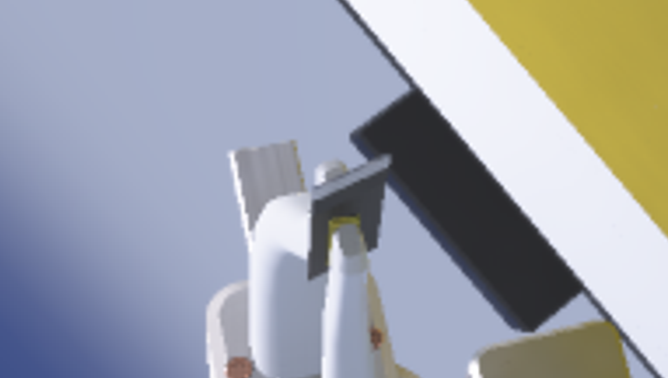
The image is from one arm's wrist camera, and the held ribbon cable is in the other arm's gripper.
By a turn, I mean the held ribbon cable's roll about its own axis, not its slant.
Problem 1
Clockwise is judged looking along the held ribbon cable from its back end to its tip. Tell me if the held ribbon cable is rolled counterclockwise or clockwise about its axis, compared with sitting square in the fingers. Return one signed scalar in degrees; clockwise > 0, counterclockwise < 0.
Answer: 16
